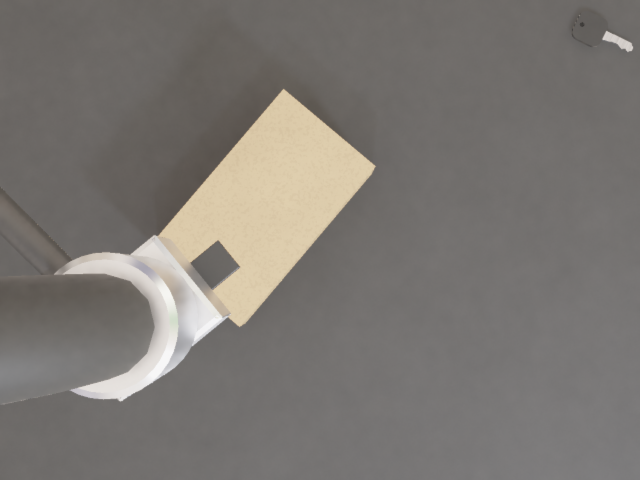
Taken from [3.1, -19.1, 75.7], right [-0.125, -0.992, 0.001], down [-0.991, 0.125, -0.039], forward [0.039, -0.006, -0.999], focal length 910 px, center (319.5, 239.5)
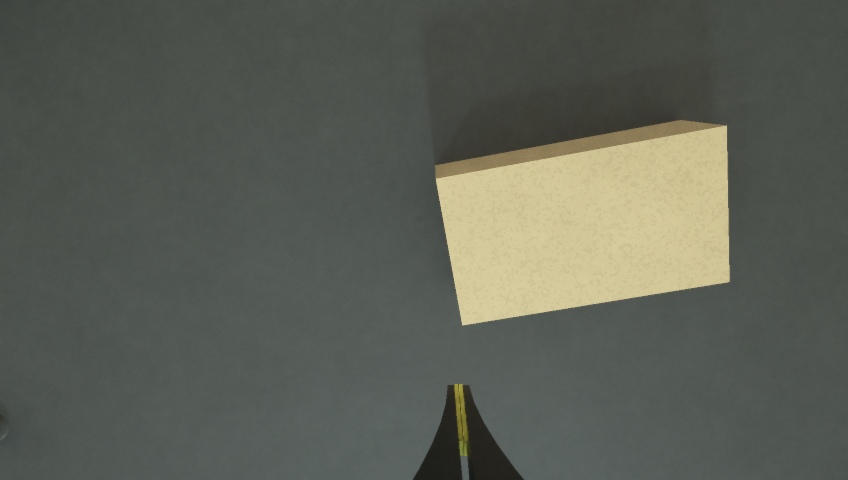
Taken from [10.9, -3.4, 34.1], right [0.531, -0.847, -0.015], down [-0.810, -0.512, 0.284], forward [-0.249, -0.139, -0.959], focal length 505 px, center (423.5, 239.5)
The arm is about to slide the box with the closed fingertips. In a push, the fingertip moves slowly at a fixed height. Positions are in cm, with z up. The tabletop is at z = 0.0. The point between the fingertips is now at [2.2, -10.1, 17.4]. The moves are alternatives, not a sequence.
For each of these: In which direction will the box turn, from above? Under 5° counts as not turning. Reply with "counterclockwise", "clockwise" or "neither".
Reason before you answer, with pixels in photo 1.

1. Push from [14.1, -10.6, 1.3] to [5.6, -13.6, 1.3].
Center of mass: [263, 209]
Path: [199, 156] to [248, 254]
Looking along the push, its line passes 2.8 cm right of the center of mass.
Pushing on the right turns it counterclockwise.
Answer: counterclockwise

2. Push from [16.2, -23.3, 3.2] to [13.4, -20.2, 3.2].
Center of mass: [263, 209]
Path: [350, 107] to [315, 147]
The line of the push goes through the center of mass.
That leaves almost no lever to turn it.
Answer: neither

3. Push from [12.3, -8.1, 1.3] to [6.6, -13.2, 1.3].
Center of mass: [263, 209]
Path: [171, 182] to [242, 242]
Looking along the push, its line passes 3.1 cm right of the center of mass.
Pushing on the right turns it counterclockwise.
Answer: counterclockwise

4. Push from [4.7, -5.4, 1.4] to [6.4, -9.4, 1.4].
Center of mass: [263, 209]
Path: [150, 277] to [196, 250]
Looking along the push, its line passes 0.1 cm left of the center of mass.
That leaves almost no lever to turn it.
Answer: neither

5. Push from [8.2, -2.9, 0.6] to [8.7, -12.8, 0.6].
Center of mass: [263, 209]
Path: [116, 239] to [234, 218]
Looking along the push, its line passes 0.1 cm right of the center of mass.
The fingertip meets that side 50° from head-on, so it slides along it, and the force ends up right of the center of mass.
That turns it counterclockwise.
Answer: counterclockwise

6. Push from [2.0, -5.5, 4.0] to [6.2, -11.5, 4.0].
Center of mass: [263, 209]
Path: [149, 311] to [218, 249]
The line of the push goes through the center of mass.
That leaves almost no lever to turn it.
Answer: neither

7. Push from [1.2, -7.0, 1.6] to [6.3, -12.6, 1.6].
Center of mass: [263, 209]
Path: [174, 318] to [234, 247]
Looking along the push, its line passes 0.1 cm right of the center of mass.
That leaves almost no lever to turn it.
Answer: neither
